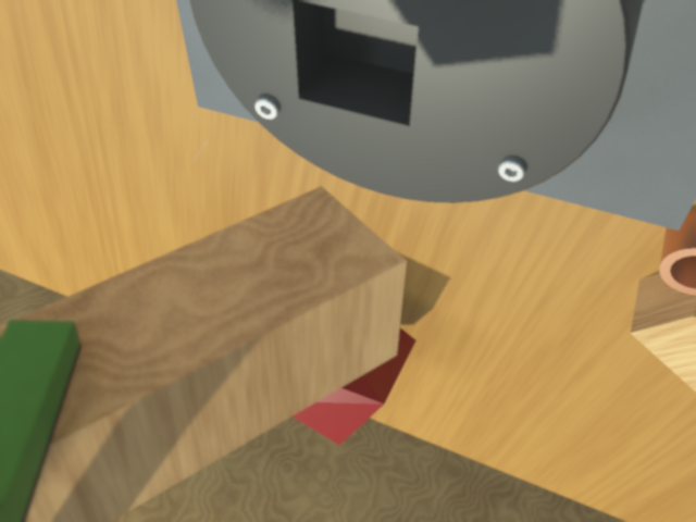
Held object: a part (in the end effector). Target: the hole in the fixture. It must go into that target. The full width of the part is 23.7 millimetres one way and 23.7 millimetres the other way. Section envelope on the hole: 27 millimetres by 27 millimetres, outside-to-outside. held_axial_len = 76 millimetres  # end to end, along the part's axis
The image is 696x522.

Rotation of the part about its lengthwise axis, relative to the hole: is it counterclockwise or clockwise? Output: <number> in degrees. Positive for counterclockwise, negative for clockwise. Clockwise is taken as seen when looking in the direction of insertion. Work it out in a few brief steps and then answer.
Across its tip, its midline runs from (321, 235) to (401, 310)
Matched to the hole, that would run from (321, 231) to (400, 314)
So it's rolled about 5° counterclockwise
=> 5

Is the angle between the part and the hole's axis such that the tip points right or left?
right
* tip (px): (359, 271)
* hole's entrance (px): (353, 65)
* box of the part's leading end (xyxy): [321, 185, 406, 355]
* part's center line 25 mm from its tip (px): (239, 332)
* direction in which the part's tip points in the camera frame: [0.80, -0.40, 0.45]
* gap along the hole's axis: 48.5 mm
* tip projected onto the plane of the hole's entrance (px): (434, 98)
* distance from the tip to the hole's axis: 18.7 mm
